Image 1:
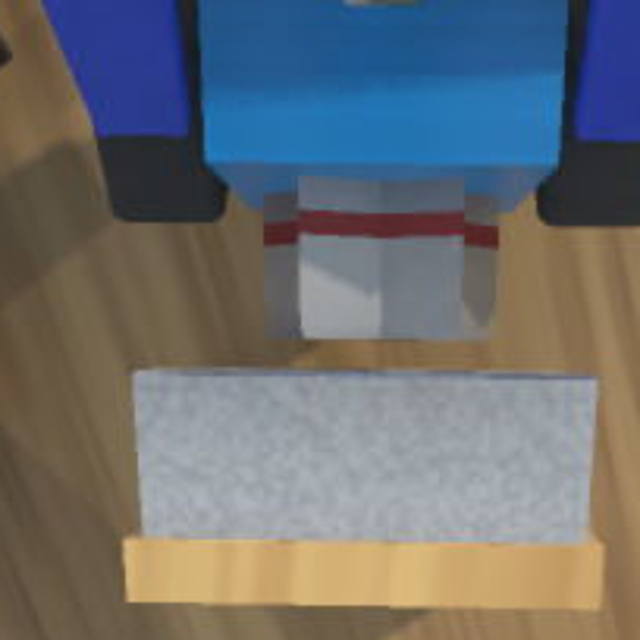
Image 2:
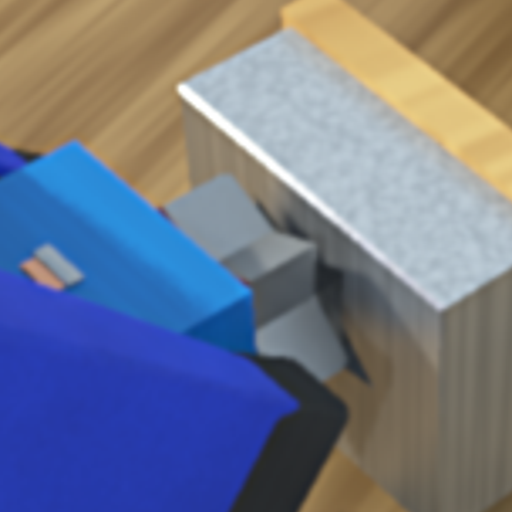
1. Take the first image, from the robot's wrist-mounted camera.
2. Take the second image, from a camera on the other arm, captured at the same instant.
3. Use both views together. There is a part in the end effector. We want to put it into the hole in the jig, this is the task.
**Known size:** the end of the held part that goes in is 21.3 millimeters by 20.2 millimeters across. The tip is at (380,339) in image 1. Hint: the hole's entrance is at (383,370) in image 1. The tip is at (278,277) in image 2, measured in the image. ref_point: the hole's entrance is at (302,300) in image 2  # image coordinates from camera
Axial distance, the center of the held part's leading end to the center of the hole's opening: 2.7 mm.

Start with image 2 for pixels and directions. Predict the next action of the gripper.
Move the part 3.0 mm toward the bottom of the picture and 4.1 mm further from the camera. Then guide it straight in.
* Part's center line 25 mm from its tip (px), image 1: (383,13)
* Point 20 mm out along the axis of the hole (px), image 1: (385,133)
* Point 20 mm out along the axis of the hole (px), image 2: (134,401)
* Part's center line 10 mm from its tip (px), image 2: (193,326)
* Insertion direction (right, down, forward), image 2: [0.74, -0.49, 0.47]
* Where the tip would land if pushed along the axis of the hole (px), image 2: (301,264)
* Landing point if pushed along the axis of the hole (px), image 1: (379,371)
